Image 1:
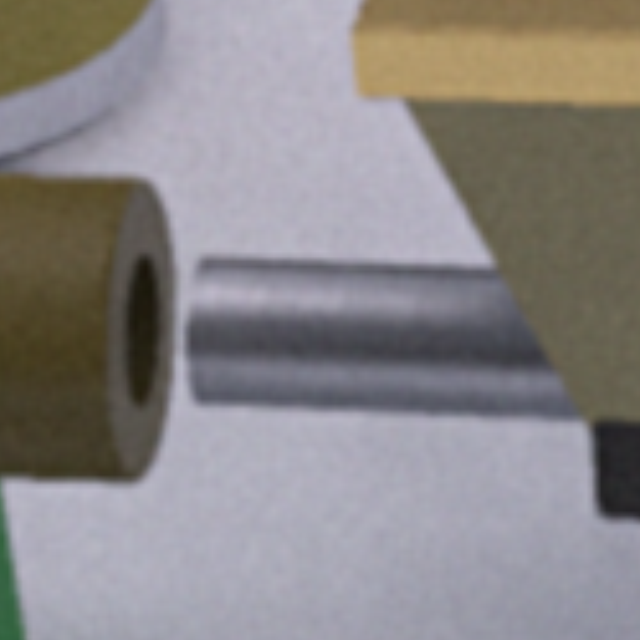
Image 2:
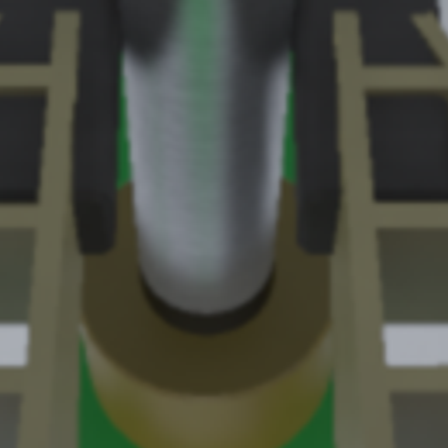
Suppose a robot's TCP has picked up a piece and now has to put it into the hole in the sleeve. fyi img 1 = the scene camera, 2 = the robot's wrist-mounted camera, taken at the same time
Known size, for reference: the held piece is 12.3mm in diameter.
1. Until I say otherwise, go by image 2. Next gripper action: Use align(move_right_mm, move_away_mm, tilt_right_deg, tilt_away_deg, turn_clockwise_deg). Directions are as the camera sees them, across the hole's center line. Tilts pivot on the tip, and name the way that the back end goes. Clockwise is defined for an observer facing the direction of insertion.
align(0.0, 0.2, -1, 0, 0)
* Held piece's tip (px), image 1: [203, 330]
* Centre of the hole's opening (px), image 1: [142, 330]
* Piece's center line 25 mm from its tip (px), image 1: [506, 342]
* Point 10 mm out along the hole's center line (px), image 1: [263, 334]
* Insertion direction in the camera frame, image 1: [-0.99, -0.03, 0.17]
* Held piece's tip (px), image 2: [206, 250]
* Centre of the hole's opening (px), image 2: [207, 272]
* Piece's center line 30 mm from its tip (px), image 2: [206, 78]
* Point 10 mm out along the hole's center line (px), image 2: [205, 224]
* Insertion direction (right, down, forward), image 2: [0.00, 0.53, 0.85]
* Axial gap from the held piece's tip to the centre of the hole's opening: 5.1 mm
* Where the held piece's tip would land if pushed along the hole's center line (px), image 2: [207, 273]
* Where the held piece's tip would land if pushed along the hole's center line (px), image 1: [142, 328]
